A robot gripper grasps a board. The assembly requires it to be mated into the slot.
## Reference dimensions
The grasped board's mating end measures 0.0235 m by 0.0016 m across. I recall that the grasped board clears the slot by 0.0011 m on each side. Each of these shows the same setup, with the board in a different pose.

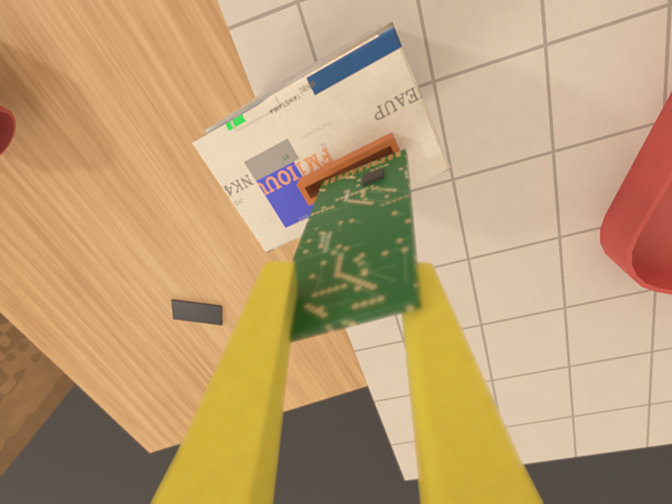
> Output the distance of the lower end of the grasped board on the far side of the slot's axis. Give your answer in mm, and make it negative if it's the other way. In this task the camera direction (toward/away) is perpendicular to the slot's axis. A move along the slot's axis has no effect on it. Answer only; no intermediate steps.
-1.8

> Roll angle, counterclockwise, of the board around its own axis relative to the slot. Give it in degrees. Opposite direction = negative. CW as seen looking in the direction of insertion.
-3

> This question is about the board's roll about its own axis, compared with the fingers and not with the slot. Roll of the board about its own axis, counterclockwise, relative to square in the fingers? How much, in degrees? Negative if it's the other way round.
24
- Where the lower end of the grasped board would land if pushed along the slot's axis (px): (363, 166)

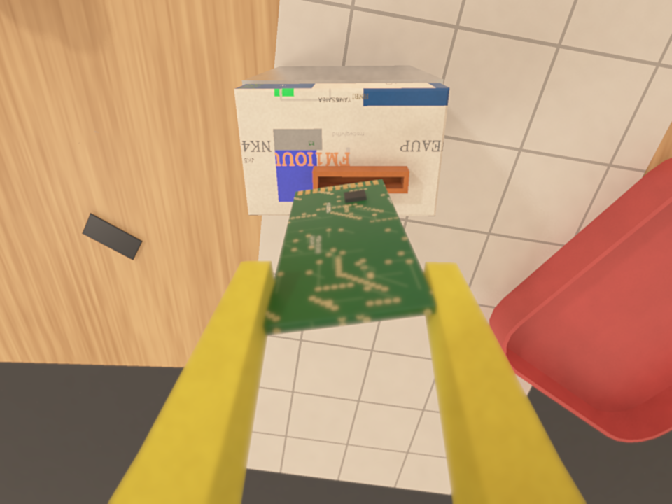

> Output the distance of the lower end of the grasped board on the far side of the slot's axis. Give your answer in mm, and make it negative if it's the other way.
-2.5

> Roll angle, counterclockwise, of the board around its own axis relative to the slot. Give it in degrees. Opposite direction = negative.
8

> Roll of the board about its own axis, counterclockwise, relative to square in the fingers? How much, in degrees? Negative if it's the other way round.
8
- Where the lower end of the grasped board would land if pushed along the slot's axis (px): (340, 174)

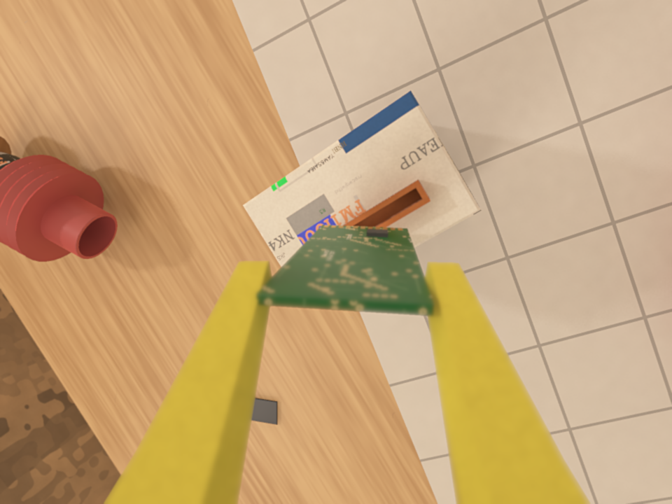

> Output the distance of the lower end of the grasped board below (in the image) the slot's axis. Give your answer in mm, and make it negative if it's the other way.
2.9

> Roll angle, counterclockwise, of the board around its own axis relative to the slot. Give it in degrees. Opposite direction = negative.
-34

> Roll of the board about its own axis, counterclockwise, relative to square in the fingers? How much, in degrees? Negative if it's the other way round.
-1
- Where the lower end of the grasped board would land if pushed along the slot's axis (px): (366, 227)

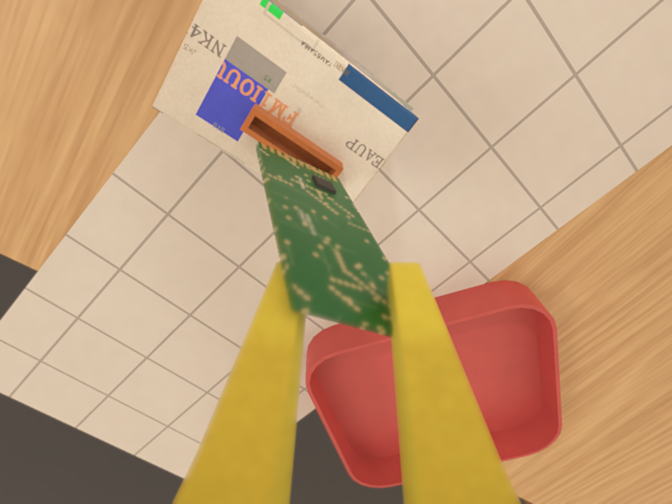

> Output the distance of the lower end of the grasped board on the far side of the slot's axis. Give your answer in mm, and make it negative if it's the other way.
1.4

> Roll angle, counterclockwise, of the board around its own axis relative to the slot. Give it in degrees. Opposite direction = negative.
6

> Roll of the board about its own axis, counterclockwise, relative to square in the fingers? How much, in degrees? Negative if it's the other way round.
-31
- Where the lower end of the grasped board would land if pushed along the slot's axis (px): (299, 156)

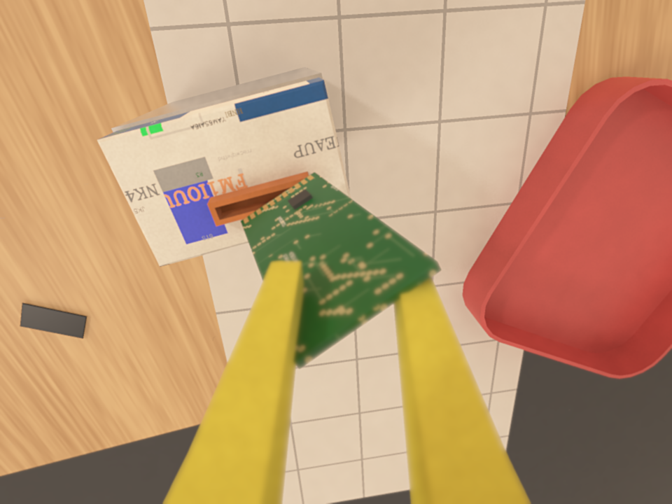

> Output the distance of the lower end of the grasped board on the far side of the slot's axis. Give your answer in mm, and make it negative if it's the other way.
-2.6

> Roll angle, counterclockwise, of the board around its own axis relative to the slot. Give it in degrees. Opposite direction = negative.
16

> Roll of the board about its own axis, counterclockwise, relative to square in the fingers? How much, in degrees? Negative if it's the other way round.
29
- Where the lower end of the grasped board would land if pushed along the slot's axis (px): (279, 193)

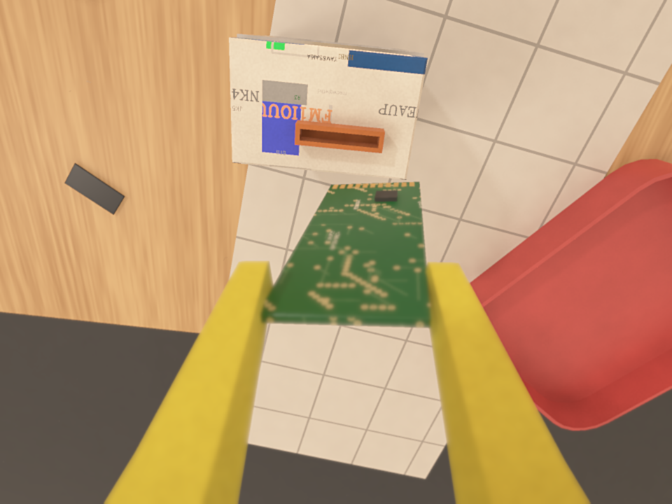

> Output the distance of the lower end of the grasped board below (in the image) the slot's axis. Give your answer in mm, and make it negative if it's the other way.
6.4

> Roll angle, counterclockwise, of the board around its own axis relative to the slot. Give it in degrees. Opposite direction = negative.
10

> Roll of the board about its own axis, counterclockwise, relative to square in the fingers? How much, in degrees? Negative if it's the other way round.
4
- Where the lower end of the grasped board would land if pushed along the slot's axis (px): (370, 158)

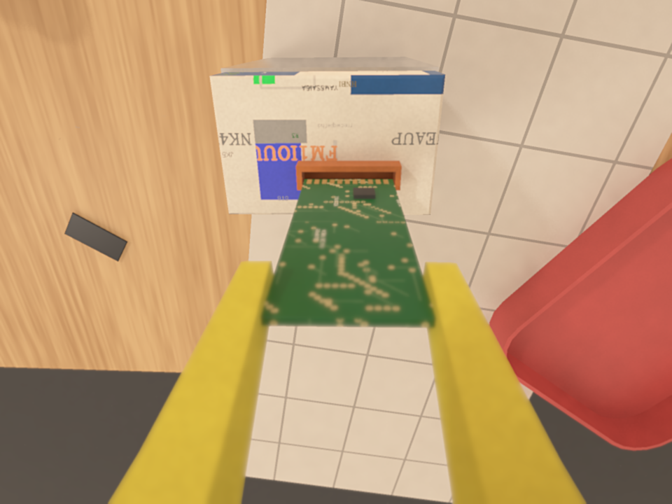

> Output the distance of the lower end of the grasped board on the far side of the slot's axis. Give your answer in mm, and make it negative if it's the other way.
0.0

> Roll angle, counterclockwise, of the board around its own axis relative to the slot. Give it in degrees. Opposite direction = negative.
0

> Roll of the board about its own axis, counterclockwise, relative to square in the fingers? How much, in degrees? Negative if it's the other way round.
0
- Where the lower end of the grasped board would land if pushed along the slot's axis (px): (348, 178)

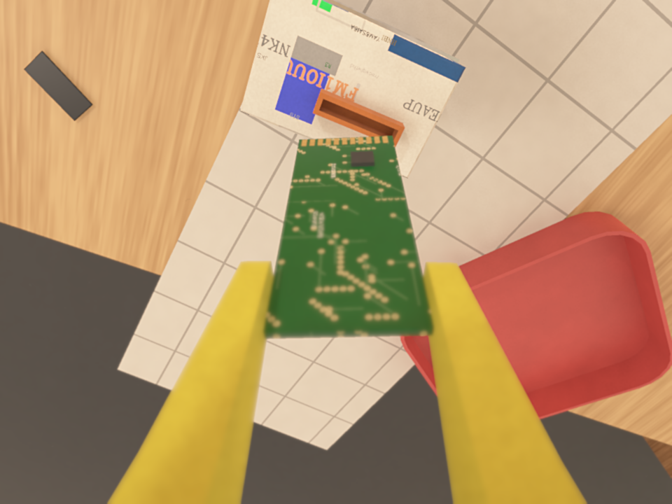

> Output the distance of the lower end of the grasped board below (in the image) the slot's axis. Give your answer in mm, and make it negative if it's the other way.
-2.0

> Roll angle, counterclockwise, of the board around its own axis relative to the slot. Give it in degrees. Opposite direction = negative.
24

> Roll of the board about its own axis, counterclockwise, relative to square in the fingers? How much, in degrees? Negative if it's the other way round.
2
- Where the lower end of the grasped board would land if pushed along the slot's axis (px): (346, 114)
